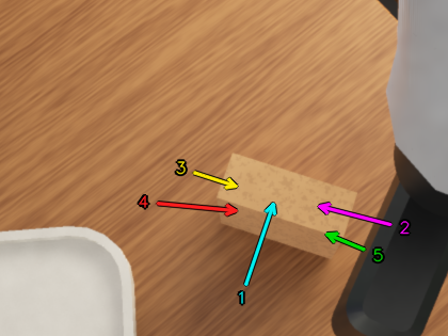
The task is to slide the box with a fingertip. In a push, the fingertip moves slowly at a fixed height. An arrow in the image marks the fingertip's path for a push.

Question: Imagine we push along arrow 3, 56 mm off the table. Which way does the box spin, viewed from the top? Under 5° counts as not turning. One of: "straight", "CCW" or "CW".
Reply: straight
